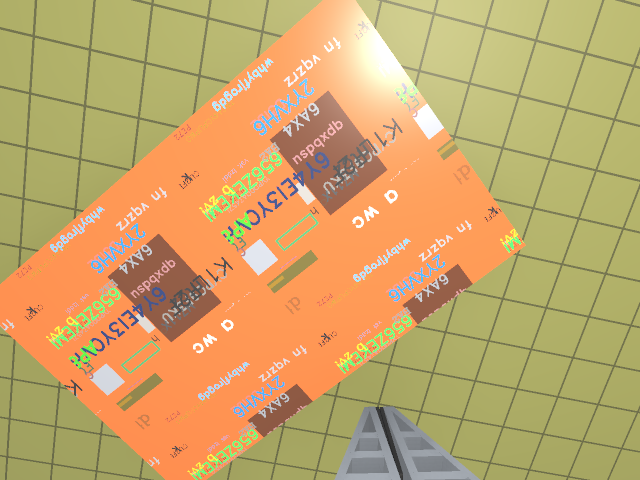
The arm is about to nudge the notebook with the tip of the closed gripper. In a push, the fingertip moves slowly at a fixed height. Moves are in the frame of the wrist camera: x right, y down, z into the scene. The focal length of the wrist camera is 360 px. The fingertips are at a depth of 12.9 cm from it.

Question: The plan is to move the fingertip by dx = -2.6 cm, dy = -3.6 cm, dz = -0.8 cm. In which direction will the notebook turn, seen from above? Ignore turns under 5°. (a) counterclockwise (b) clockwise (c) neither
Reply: c

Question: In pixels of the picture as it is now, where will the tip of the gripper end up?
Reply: [305, 319]
